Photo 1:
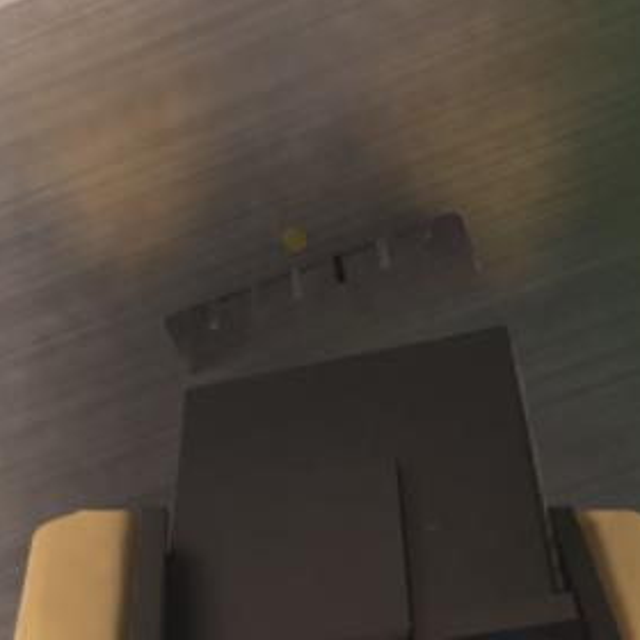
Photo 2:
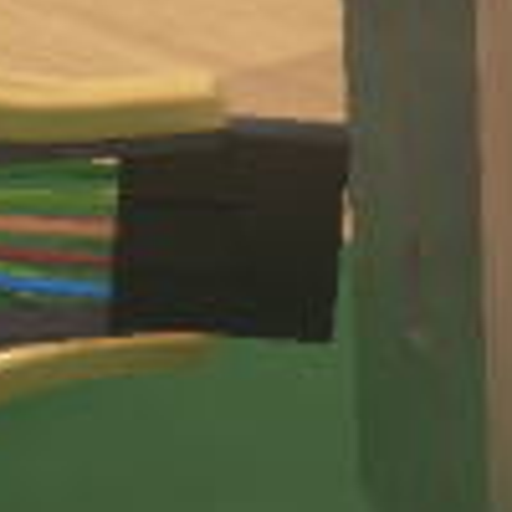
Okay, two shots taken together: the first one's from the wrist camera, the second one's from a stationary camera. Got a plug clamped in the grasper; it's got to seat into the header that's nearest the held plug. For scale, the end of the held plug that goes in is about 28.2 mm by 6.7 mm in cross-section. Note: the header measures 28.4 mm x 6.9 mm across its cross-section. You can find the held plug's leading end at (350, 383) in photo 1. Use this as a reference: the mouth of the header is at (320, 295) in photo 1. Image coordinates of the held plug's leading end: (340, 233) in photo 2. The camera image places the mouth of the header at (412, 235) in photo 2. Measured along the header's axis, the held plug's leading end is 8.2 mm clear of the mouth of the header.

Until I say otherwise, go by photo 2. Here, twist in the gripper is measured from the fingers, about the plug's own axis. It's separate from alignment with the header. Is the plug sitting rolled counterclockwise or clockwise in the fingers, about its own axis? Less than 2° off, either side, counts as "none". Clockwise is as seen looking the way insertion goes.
Counterclockwise
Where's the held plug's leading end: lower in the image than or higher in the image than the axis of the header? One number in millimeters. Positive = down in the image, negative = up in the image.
-1.0
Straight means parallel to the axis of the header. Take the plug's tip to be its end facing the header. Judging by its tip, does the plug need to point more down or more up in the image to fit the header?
up
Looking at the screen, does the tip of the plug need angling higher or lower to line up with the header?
Higher
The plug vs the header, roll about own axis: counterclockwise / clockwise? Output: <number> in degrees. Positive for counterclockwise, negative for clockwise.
-5
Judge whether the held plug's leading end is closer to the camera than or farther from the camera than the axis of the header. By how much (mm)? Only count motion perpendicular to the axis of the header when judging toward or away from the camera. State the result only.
Farther, 4.2 mm
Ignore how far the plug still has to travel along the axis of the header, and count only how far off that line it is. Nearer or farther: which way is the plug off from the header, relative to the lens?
Farther
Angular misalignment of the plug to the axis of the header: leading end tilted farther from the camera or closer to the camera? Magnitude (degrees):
Closer, 6°
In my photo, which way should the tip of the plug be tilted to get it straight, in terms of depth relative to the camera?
Away from the camera
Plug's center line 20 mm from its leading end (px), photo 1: (360, 579)
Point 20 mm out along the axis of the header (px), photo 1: (338, 429)
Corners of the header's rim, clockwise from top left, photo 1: (160, 317), (457, 209), (482, 273), (190, 377)
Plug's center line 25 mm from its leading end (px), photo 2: (143, 219)
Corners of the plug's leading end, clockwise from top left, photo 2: (348, 121), (351, 141), (332, 346), (329, 323)
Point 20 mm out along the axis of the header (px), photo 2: (255, 248)
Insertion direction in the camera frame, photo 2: [1.00, -0.08, 0.04]
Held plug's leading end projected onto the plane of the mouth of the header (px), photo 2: (404, 228)
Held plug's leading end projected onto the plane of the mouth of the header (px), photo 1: (342, 331)
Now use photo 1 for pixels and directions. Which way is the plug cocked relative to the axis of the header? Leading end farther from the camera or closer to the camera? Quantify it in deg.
Closer, 10°
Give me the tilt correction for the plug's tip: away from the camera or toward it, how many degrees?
Away from the camera, 10°
